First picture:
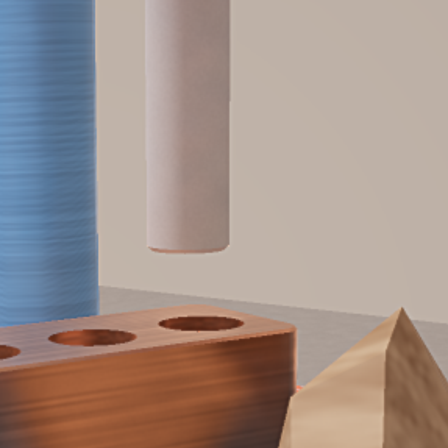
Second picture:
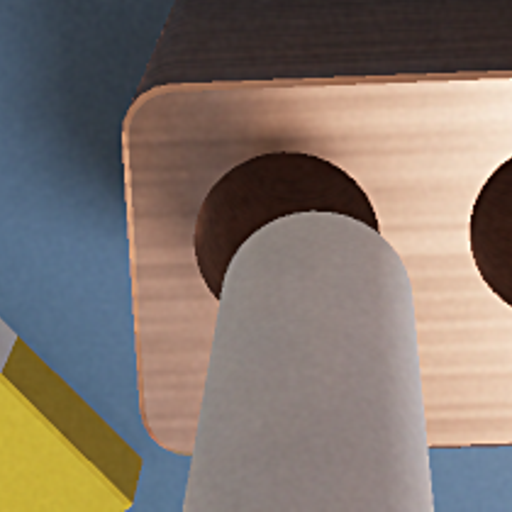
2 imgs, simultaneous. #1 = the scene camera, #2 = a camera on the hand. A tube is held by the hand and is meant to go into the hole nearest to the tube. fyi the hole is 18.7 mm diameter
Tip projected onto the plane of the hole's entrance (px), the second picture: (319, 241)
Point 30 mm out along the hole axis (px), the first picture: (200, 185)
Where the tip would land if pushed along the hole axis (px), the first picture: (188, 324)
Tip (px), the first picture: (188, 249)
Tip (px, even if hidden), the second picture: (317, 300)
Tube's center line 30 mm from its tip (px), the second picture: (311, 437)
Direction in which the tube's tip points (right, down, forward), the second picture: [0.04, -0.17, 0.99]
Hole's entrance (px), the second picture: (287, 241)
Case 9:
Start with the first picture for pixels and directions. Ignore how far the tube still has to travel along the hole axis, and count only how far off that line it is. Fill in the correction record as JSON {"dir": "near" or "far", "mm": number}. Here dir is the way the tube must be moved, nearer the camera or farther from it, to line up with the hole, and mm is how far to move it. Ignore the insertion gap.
{"dir": "far", "mm": 2}
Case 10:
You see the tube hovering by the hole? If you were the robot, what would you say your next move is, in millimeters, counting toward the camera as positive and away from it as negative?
-2 mm
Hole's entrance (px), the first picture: (201, 323)
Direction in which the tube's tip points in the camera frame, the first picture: [0.03, 0.98, 0.21]
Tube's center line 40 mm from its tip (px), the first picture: (187, 58)
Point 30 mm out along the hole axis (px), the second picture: (276, 355)
